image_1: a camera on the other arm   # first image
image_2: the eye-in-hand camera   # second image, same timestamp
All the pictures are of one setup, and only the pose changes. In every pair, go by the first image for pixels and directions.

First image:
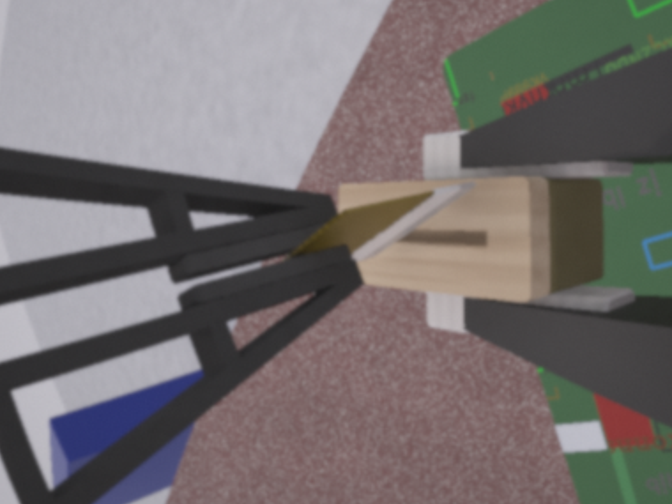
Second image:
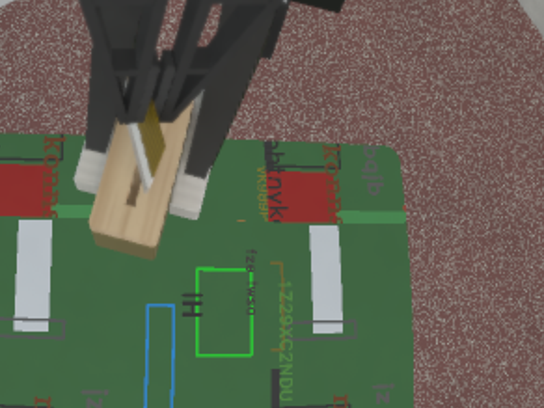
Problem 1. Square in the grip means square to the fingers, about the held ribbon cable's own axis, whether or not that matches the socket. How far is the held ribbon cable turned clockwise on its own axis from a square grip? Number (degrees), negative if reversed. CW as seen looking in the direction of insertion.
-8
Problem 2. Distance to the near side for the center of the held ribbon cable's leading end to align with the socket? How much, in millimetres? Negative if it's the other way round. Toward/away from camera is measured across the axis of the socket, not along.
-1.3
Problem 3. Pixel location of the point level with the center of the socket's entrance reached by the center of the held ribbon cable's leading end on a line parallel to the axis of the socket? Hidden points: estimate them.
(426, 221)

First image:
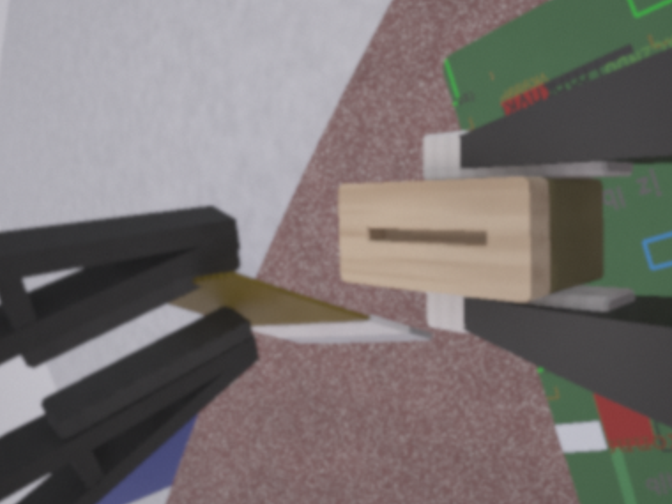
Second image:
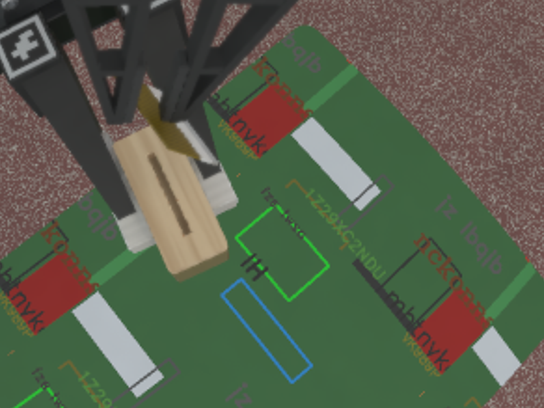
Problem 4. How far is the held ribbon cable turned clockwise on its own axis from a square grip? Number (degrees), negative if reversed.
-32
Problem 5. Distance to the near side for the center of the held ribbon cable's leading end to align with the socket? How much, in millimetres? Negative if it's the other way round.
-4.4
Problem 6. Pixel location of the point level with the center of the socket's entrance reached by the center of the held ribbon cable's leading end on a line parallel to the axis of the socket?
(458, 315)

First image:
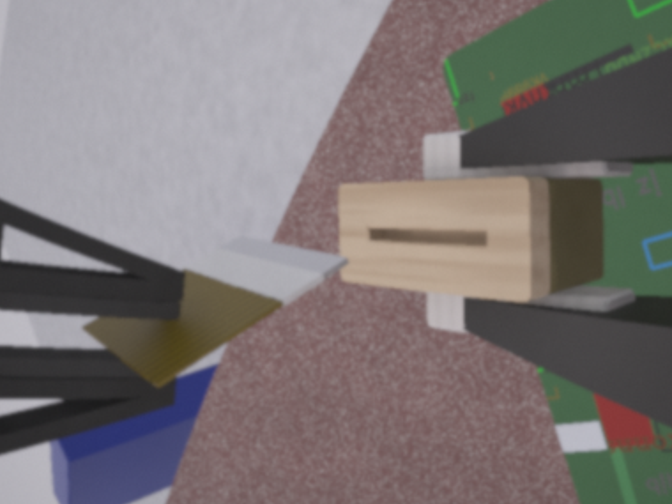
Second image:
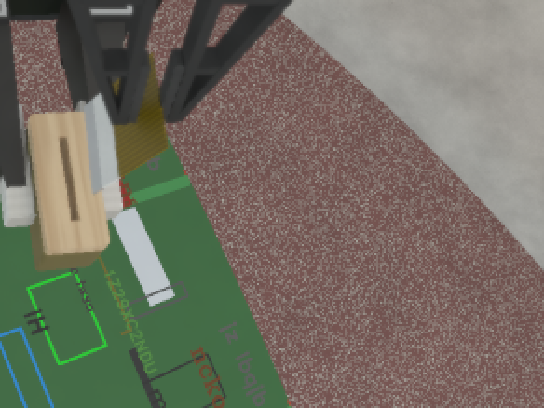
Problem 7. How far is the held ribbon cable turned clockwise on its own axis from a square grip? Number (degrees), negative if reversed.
-1
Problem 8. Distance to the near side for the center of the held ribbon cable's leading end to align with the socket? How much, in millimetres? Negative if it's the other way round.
+2.1
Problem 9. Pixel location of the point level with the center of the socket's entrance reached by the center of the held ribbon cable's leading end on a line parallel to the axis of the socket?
(411, 237)

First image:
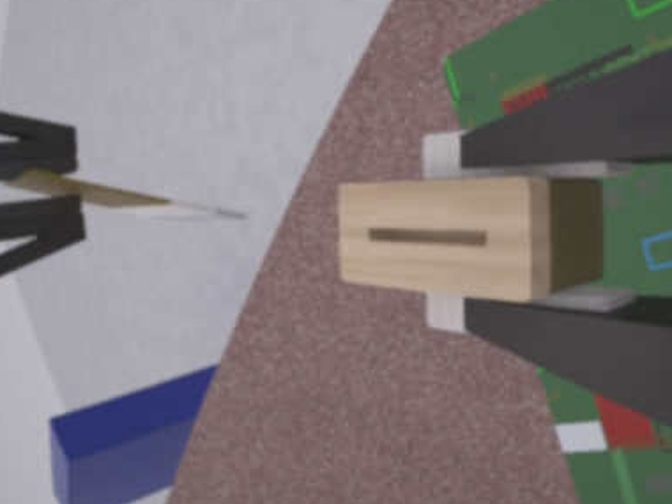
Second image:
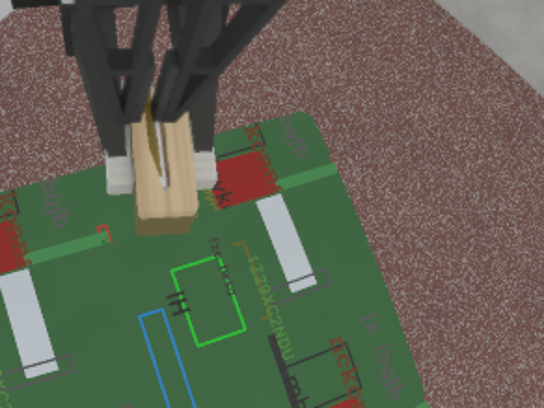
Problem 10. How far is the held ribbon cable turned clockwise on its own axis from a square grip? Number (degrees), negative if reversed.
0
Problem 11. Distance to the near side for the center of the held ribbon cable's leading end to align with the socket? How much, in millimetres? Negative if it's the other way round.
+12.5
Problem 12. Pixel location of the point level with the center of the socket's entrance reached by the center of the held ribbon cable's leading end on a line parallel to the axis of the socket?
(364, 211)

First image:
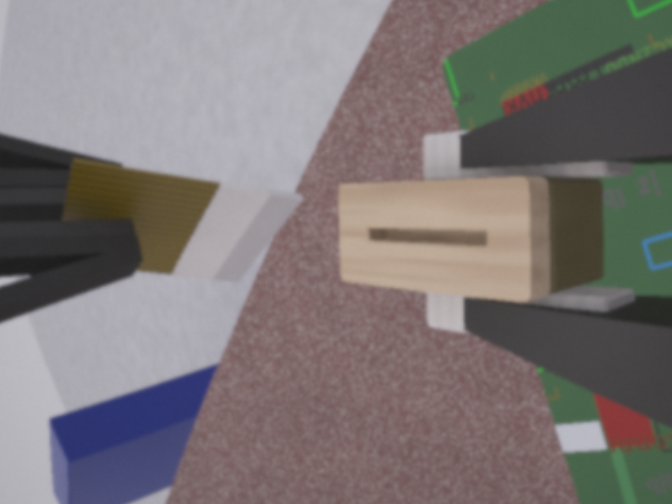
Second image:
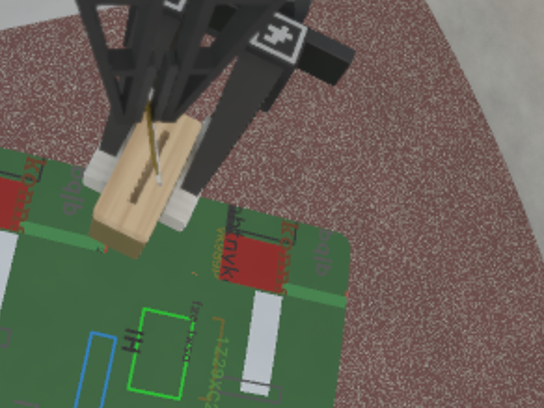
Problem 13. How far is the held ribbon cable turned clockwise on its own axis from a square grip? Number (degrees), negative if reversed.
-1
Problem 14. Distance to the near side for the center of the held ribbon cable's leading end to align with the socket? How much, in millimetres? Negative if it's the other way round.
+4.5
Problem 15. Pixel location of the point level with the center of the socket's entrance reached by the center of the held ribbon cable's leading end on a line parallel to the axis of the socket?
(399, 232)

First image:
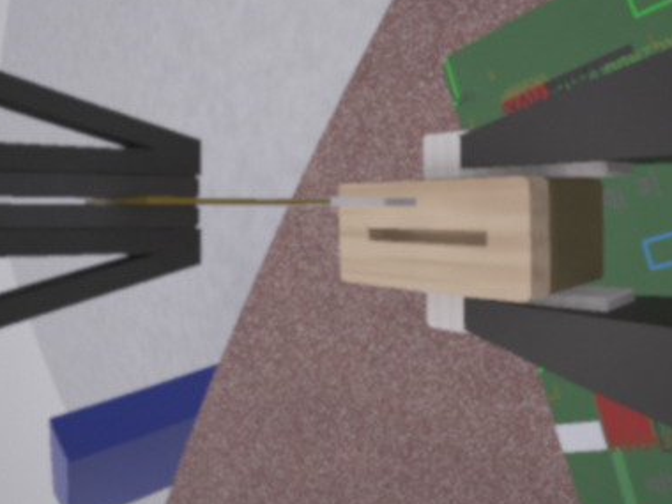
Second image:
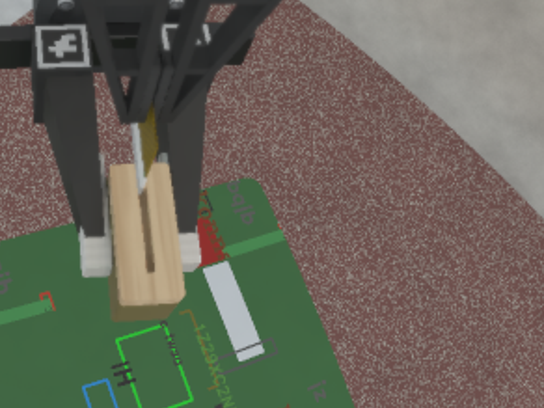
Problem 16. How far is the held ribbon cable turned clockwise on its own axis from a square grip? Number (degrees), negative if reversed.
0
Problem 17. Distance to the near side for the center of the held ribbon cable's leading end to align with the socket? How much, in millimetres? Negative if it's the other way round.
-11.3
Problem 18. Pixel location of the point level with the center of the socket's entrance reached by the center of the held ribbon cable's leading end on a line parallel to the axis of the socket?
(478, 198)
